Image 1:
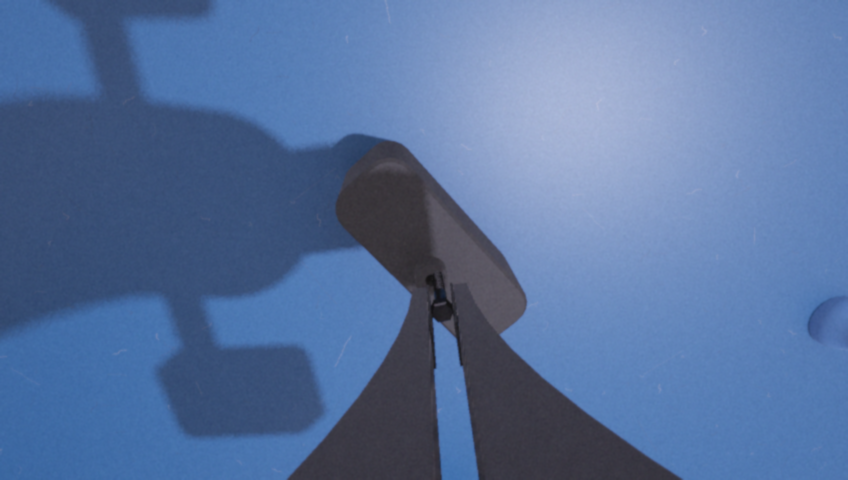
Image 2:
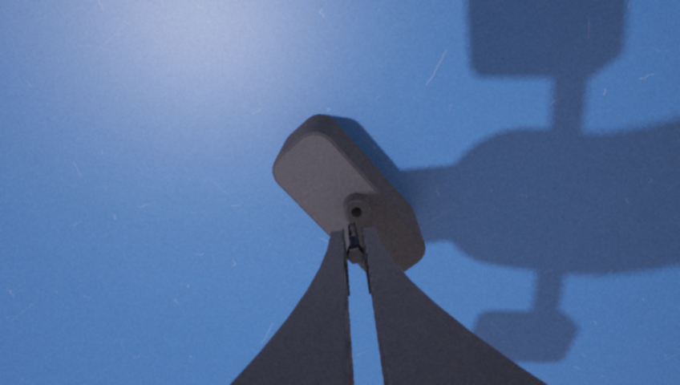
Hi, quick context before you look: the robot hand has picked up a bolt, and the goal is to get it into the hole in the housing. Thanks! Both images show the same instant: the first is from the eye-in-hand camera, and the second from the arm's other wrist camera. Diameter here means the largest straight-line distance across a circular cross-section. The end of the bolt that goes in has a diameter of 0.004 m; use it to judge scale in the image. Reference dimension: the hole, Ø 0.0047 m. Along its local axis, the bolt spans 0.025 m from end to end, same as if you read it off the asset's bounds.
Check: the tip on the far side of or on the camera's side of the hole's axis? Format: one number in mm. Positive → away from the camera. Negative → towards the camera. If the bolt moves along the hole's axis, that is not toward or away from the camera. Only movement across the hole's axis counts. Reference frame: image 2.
4
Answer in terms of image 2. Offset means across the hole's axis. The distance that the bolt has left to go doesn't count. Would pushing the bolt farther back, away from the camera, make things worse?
Yes
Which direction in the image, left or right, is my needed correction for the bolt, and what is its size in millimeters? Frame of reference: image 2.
Right, 2 mm
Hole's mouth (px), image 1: (431, 280)
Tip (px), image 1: (438, 275)
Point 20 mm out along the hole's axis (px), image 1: (436, 307)
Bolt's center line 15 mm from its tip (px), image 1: (440, 296)
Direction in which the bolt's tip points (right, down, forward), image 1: [-0.02, -0.37, 0.93]
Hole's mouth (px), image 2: (356, 212)
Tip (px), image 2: (352, 226)
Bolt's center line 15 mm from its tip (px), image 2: (354, 243)
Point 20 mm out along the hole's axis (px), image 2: (357, 234)
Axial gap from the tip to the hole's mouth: 5 mm
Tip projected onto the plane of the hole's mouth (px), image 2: (352, 220)
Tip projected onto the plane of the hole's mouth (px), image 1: (437, 269)
